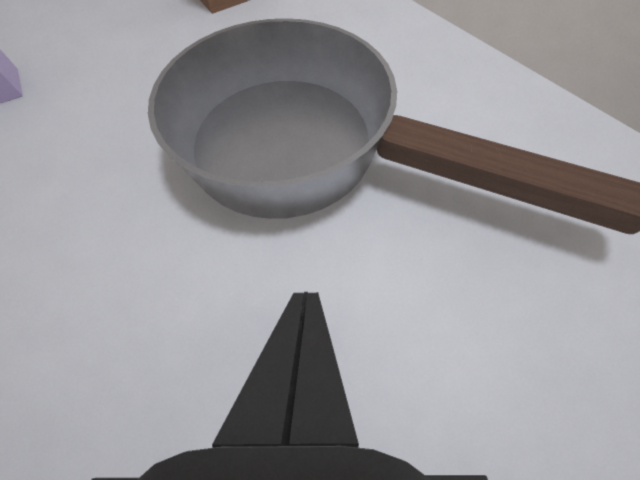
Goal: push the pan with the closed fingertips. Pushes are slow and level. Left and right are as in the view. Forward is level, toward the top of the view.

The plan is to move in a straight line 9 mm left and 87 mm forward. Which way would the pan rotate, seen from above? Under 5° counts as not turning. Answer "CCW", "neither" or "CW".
neither

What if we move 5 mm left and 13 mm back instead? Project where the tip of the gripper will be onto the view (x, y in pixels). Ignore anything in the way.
(296, 329)
